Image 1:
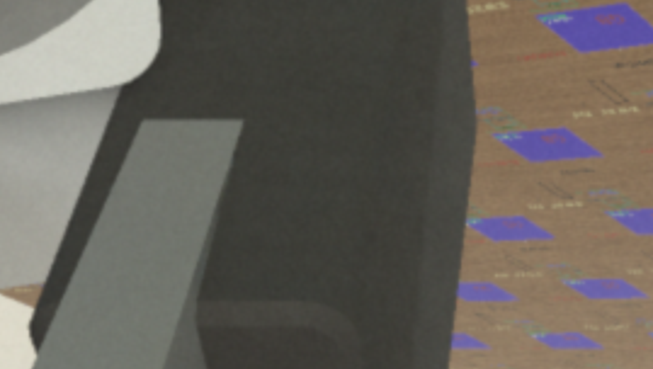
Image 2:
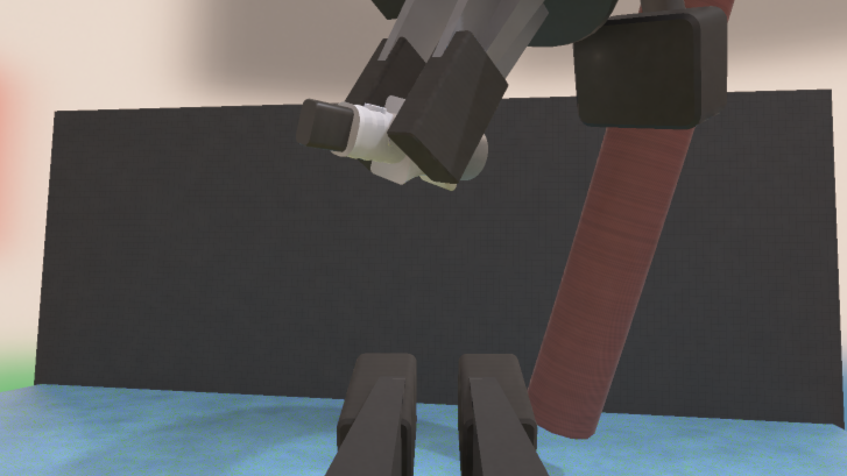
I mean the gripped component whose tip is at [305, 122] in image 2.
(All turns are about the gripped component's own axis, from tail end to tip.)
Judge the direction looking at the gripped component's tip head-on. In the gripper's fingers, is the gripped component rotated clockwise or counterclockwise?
Clockwise
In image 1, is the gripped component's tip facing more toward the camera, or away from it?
Away
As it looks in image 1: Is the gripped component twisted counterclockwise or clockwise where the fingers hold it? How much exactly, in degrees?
10° counterclockwise
